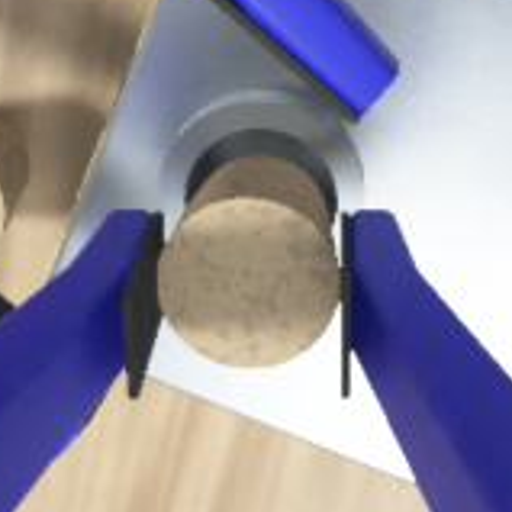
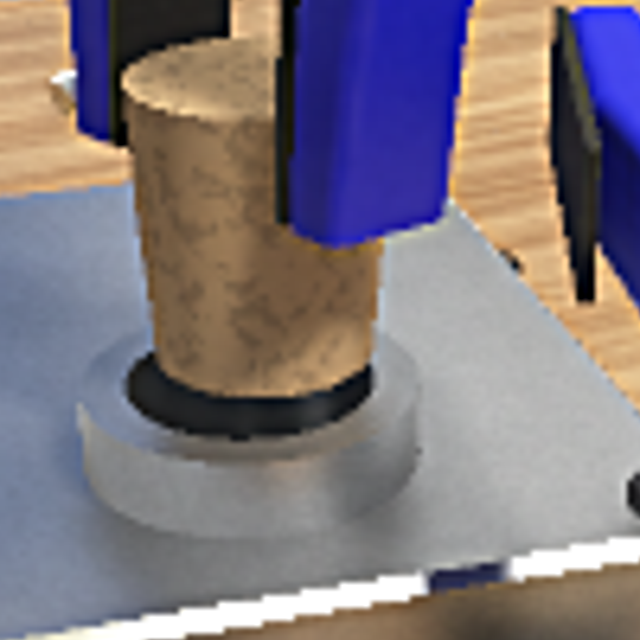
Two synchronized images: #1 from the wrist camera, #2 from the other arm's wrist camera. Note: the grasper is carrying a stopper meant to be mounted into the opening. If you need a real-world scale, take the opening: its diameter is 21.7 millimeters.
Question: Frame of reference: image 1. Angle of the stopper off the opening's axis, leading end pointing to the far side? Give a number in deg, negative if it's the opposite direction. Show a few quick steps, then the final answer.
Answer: If it were straight, the stopper would be seen about 19° from end-on
It's seen about 19° from end-on
Its back end leans 19 - 19 = 0°
Answer: 0
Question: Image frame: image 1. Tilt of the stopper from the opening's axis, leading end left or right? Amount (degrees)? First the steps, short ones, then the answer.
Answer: Leading end at (260, 220)
20 mm back along its center line: (251, 272)
If it were straight, that would be at (251, 272)
The difference has a component of 0.0 px left
At about 8.05 px/mm, that's 0.0 / 8.05 = 0.0 mm
Its back end leans asin(0.0 / 20) = 0° that way
Answer: 0°
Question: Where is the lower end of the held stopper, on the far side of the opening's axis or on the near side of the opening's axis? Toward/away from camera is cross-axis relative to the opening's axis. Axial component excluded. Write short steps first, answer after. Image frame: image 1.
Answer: Image 1: leading end at (260, 220), opening at (261, 203)
Image 2: leading end at (265, 347), opening at (250, 379)
Let g be the gap along the axis, d the offset away from image 1's camera, and s the offset to the right in image 1
s ≈ 0.4 mm
In image 1 it looks 2.3 mm out along the axis: 0.31 g + 0.95 d = 2.3
In image 2 it looks 2.7 mm out along the axis: 0.89 g + 0.19 d + 0.41 s = 2.7
Solving: g = 2.5 mm, d = 1.6 mm
Answer: far side
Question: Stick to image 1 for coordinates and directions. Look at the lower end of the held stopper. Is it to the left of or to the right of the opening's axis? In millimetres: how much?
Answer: right, 0.4 mm
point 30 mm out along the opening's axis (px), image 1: (246, 281)
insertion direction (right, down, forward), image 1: [0.00, -0.37, 0.93]
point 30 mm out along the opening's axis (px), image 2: (241, 48)
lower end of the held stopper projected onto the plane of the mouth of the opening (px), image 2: (265, 373)
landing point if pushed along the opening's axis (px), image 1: (261, 214)
